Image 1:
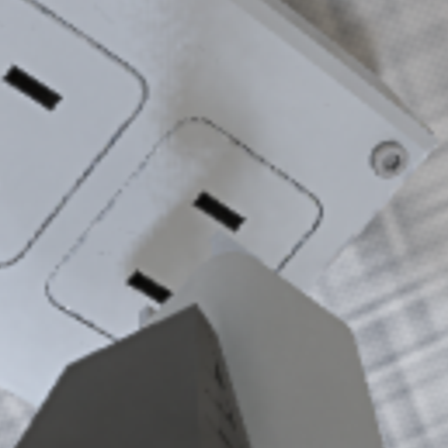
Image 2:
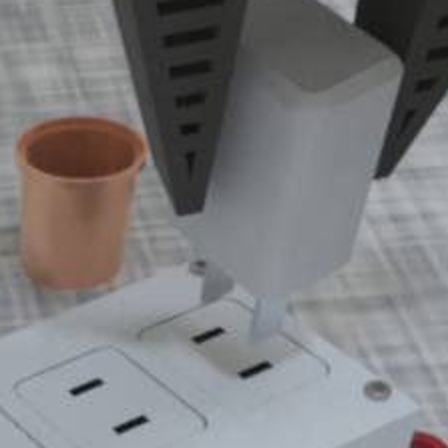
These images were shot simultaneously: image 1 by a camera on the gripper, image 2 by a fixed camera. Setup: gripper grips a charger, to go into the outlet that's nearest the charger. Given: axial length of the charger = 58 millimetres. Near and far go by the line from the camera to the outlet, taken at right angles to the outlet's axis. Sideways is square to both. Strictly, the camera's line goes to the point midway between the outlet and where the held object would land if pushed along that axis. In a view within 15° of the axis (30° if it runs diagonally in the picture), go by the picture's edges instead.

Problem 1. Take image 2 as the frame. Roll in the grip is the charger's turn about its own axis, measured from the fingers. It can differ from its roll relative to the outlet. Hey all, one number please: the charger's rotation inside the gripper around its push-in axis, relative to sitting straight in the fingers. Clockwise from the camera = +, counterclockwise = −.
-22°
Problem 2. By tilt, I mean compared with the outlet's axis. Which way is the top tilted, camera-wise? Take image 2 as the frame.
Toward the camera.
